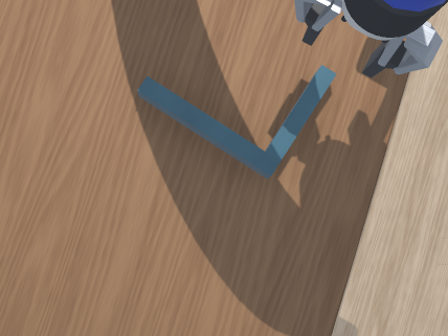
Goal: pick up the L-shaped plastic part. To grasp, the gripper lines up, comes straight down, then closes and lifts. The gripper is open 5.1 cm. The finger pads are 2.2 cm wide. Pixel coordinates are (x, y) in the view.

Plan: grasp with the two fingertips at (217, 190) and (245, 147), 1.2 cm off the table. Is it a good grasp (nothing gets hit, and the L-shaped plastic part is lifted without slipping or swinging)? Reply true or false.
false
